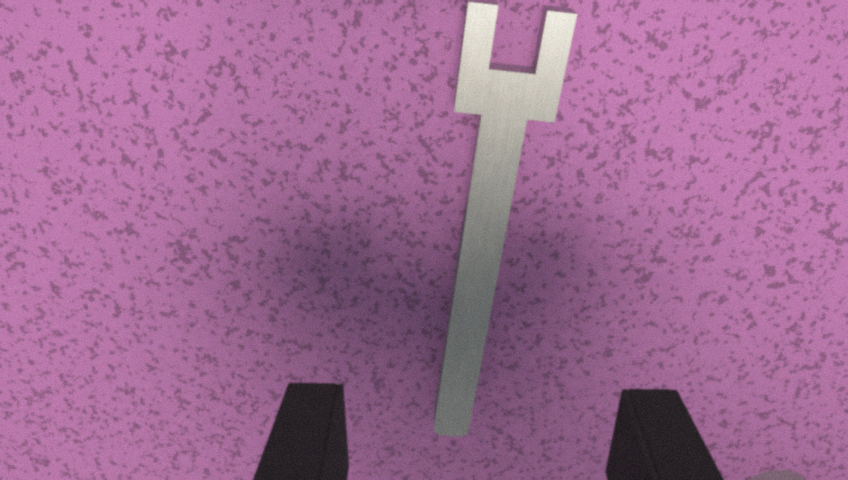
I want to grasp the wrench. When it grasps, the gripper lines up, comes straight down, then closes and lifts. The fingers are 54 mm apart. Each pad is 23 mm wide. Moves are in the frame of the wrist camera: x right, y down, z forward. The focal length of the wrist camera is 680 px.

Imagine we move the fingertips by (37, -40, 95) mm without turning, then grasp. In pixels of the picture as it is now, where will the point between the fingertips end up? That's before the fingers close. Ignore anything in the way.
(566, 236)

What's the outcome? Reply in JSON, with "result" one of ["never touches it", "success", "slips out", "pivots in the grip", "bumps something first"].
{"result": "bumps something first"}

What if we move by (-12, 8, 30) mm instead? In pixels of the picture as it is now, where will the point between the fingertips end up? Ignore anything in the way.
(419, 427)

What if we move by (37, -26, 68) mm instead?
(582, 279)

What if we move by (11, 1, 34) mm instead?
(510, 394)

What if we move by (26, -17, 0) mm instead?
(605, 347)

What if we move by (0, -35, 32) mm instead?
(469, 252)
